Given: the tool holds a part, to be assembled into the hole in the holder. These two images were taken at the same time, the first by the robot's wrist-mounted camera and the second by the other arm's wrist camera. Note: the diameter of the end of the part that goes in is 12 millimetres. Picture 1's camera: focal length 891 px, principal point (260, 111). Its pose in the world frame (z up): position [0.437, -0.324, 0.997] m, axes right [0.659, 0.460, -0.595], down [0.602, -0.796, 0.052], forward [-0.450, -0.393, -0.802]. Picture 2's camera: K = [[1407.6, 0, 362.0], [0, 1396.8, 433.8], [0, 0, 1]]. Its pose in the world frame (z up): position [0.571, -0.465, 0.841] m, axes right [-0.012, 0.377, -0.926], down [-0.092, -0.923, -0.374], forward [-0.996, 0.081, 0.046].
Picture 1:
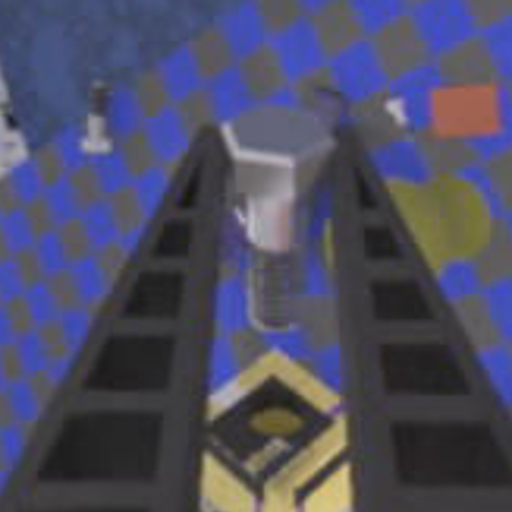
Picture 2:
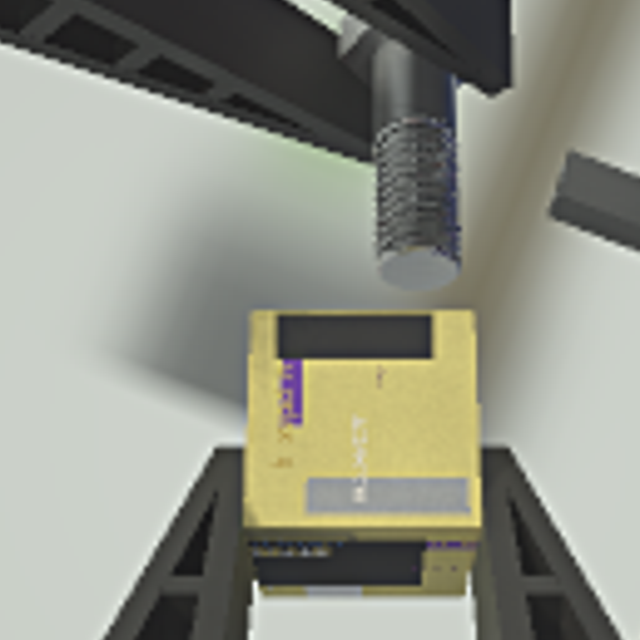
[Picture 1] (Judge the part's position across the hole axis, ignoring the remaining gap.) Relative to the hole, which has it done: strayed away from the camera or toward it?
away
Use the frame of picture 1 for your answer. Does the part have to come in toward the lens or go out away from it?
in
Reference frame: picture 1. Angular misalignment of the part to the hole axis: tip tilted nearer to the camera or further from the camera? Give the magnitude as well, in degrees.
0 degrees
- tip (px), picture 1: (276, 313)
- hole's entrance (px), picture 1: (276, 410)
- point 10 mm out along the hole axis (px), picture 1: (276, 375)
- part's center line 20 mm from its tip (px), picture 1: (277, 235)
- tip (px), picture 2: (418, 271)
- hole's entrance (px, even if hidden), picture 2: (367, 362)
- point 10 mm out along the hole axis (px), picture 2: (367, 293)
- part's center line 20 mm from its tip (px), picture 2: (416, 148)
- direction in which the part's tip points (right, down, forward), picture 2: [0.00, 0.92, -0.38]
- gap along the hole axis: 17.2 mm
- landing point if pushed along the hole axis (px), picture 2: (420, 385)
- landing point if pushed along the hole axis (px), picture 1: (276, 373)
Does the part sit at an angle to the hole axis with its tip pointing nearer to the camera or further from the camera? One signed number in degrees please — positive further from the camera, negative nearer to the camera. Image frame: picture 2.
0
